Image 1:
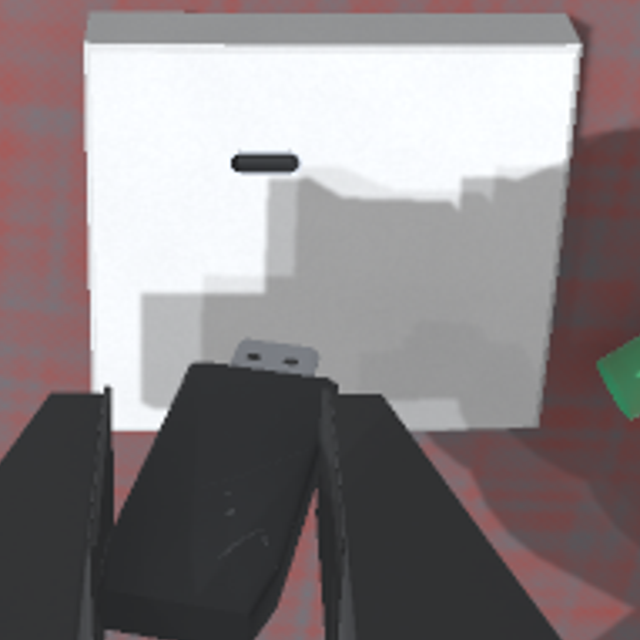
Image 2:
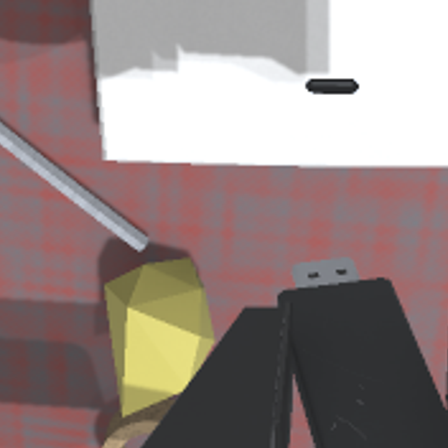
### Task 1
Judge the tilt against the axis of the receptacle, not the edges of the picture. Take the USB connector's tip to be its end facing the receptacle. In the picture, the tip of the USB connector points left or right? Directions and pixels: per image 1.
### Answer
right
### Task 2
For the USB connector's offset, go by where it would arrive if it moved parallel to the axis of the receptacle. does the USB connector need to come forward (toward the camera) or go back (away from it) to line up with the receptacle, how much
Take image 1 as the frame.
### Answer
back, 2.8 mm
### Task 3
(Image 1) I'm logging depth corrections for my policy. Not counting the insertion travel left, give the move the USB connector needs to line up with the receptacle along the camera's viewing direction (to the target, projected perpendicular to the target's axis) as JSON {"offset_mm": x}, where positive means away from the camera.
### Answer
{"offset_mm": 2.8}
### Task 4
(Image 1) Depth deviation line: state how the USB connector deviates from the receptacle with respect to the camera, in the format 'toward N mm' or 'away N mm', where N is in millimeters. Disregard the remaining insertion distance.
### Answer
toward 2.8 mm
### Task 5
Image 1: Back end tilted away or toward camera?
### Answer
toward
